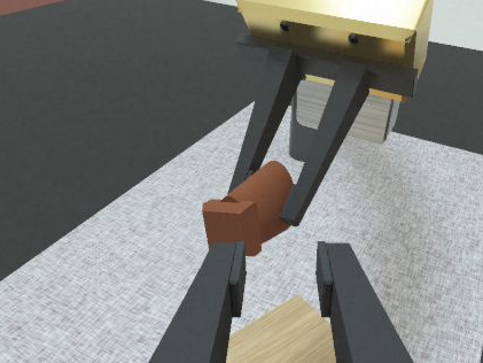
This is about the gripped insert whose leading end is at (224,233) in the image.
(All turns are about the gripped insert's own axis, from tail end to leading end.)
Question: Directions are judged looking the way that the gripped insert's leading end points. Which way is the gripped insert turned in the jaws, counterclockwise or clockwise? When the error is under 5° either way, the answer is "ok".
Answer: clockwise
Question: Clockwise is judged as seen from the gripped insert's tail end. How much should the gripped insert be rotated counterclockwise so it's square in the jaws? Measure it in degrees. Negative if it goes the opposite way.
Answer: 15
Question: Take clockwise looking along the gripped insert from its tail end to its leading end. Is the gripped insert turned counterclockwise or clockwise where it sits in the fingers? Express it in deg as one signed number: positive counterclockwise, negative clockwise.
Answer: -15
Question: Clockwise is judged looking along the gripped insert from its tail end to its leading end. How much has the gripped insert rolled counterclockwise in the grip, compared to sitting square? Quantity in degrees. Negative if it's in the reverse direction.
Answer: -15
